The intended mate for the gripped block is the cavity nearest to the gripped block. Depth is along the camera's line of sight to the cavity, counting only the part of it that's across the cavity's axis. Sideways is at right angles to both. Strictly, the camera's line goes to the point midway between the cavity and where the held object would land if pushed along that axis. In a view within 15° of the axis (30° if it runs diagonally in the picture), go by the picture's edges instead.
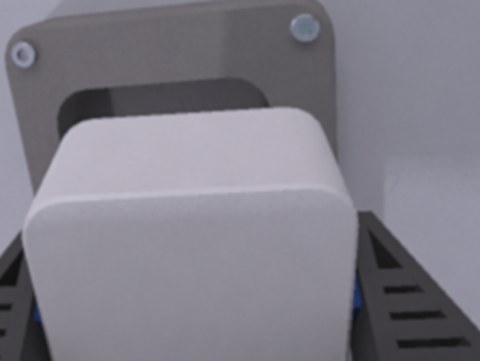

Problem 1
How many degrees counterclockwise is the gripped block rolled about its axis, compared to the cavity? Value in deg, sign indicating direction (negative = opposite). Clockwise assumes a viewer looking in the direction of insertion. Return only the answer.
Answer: -3
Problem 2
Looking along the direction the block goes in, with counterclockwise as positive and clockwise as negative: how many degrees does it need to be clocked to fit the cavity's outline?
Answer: 3°
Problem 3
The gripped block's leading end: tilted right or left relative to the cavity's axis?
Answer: left
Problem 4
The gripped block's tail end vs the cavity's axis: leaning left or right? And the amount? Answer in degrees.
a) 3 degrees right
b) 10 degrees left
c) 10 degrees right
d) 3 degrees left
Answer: c
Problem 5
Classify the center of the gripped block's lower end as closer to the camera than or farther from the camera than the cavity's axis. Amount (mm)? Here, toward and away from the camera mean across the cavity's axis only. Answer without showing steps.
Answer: closer, 6 mm
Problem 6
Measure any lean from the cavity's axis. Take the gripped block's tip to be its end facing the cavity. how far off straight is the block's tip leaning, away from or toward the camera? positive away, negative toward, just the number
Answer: -4°
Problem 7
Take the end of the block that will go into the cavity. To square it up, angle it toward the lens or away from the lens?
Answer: Away from the lens
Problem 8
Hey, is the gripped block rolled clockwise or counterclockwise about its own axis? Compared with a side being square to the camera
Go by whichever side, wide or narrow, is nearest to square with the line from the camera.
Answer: counterclockwise
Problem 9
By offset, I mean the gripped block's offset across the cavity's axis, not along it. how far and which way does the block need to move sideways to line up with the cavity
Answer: 8 mm left
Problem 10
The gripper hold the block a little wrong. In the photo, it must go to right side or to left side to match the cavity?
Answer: Left side
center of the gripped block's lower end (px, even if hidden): [197, 227]
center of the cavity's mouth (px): [169, 187]
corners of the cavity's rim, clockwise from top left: [50, 91], [268, 74], [281, 277], [87, 281]
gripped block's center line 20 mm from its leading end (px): [196, 303]
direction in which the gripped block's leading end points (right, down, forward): [0.02, -0.51, 0.86]
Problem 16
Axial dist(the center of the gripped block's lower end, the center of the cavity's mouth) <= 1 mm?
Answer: no
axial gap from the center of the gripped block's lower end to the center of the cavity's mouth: 25 mm
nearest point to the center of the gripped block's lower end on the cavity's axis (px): [143, 239]
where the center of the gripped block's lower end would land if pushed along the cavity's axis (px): [214, 176]
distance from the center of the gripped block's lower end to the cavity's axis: 10 mm
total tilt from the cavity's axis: 10 degrees
